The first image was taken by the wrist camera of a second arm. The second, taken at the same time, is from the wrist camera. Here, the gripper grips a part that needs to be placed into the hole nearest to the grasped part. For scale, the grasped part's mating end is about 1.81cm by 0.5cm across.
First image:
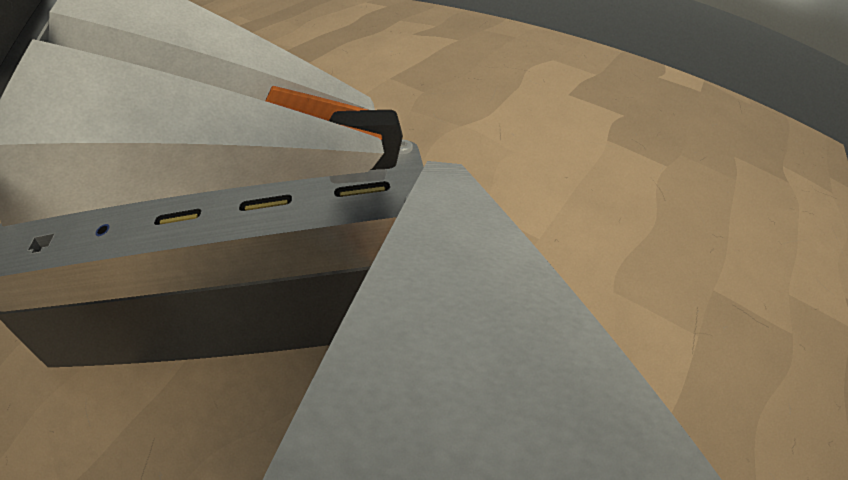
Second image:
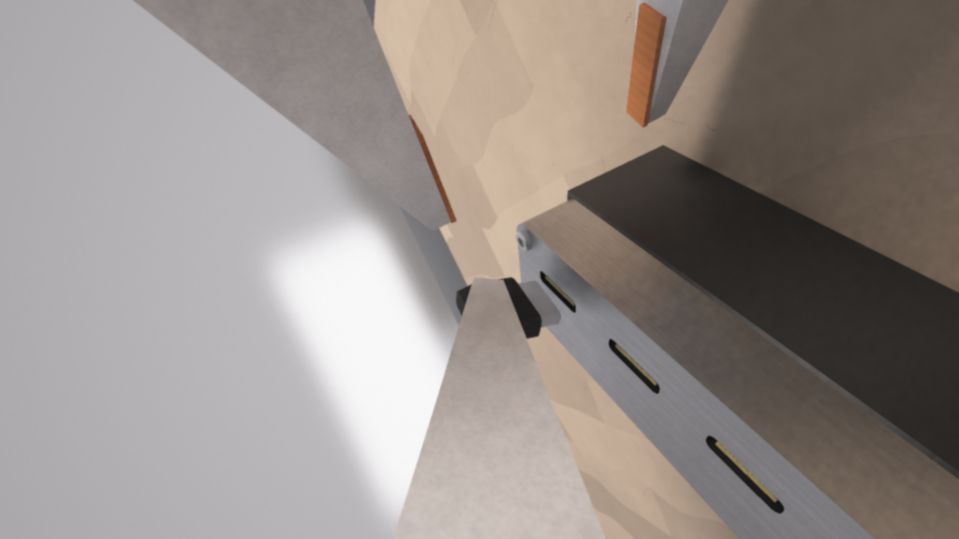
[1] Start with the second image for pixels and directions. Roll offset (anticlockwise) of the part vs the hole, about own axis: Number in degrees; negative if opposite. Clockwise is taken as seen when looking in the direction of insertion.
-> 4

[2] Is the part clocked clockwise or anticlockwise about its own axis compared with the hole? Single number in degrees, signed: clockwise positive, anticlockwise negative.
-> -4

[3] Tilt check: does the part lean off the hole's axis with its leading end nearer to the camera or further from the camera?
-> further

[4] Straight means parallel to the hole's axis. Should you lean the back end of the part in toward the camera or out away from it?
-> away

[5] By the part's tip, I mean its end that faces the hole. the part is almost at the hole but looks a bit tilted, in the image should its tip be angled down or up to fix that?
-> its tip should be angled up.

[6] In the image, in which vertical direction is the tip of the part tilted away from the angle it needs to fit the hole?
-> Down

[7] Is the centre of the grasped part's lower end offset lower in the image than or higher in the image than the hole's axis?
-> lower
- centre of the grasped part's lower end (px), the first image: (357, 176)
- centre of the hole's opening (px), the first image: (362, 189)
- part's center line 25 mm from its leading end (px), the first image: (365, 121)
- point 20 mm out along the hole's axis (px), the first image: (354, 137)
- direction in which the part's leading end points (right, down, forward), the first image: [-0.19, 0.51, 0.84]
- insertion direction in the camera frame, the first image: [0.02, 0.70, 0.71]
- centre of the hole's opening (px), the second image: (557, 291)
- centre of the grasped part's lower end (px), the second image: (546, 301)
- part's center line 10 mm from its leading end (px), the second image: (517, 306)
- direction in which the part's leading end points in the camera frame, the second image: [0.93, -0.13, 0.33]
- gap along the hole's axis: 4.7 mm
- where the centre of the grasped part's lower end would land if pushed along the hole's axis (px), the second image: (558, 294)
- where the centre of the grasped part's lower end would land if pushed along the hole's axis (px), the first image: (359, 187)

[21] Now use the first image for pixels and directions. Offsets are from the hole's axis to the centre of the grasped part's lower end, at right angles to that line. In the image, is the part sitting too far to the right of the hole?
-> No
